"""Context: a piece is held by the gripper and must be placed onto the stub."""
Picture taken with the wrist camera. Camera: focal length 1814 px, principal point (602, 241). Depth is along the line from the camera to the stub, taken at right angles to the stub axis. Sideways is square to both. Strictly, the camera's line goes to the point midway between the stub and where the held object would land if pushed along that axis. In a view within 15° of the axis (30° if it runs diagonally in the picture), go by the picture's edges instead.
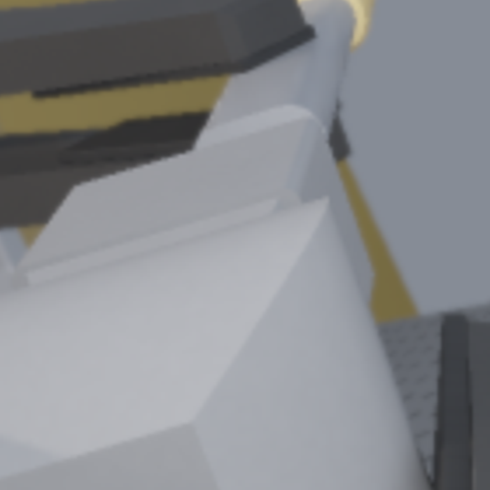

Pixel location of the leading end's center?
(224, 235)

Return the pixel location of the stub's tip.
(259, 150)

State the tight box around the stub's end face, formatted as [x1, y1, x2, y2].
[193, 106, 325, 193]

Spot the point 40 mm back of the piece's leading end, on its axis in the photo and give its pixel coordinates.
(143, 432)

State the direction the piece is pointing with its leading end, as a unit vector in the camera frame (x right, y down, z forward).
[-0.07, -0.31, 0.95]

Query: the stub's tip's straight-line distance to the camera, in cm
17.9 cm

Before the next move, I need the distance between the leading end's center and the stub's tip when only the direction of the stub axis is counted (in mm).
25.8 mm

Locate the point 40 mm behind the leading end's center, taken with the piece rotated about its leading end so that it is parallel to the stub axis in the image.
(150, 425)

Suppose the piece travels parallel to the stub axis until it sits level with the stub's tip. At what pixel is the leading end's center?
(255, 157)

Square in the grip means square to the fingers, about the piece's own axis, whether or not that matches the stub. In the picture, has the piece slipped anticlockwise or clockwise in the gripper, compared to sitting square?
anticlockwise

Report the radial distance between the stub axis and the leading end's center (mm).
0.8 mm

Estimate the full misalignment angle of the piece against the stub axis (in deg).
1 degree
